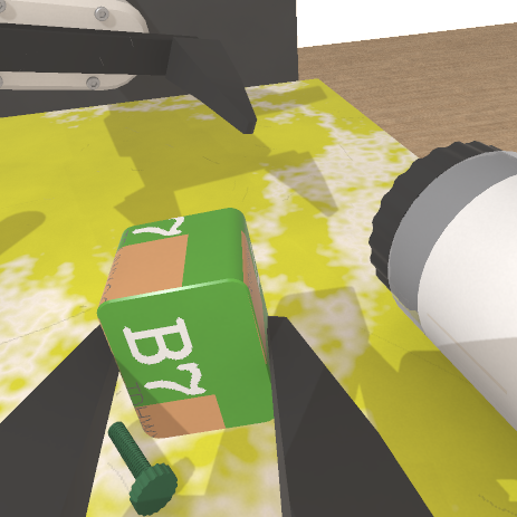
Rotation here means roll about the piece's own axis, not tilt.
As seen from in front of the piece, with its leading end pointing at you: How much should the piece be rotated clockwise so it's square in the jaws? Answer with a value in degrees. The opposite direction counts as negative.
-12.2
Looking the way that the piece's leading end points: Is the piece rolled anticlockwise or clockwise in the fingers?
anticlockwise
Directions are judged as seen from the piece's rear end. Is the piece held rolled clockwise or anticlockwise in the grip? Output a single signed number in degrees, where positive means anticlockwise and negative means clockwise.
+12.2
